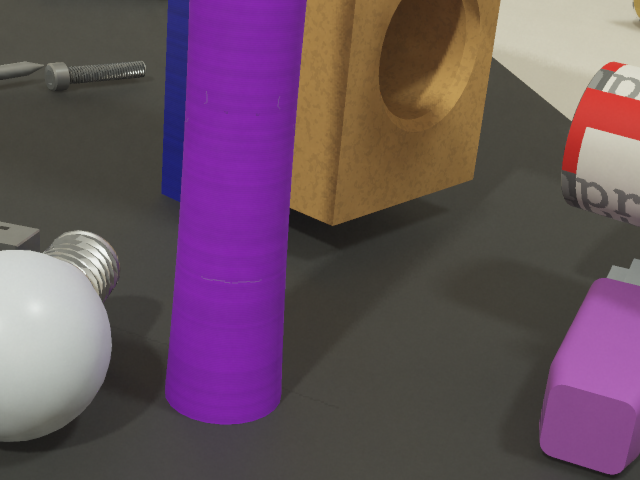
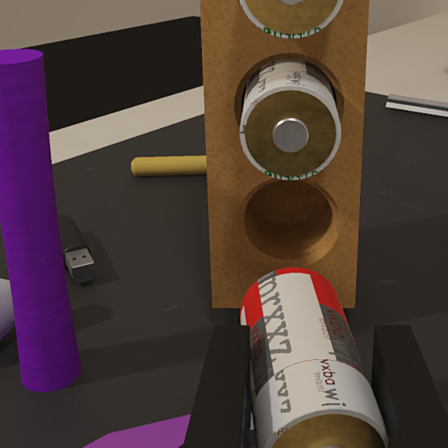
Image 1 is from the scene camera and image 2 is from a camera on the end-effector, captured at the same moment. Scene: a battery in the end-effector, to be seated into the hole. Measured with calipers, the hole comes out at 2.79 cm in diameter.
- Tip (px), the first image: (592, 134)
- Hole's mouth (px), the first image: (431, 52)
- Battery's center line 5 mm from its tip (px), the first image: (619, 141)
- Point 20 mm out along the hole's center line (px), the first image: (519, 76)
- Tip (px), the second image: (289, 310)
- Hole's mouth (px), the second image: (288, 223)
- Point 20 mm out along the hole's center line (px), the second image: (289, 256)
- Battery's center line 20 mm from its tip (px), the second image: (301, 360)
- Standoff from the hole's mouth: 36.4 mm
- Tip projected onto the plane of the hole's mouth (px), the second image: (287, 242)
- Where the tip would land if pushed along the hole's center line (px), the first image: (427, 85)

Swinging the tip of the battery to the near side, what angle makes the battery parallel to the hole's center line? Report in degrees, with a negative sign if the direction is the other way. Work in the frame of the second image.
-1

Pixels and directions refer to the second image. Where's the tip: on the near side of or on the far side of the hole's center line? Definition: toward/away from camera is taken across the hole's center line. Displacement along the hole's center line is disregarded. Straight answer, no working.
Far side

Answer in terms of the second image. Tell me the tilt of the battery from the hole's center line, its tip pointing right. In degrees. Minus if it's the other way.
-7

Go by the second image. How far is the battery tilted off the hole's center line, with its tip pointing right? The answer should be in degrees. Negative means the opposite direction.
-7
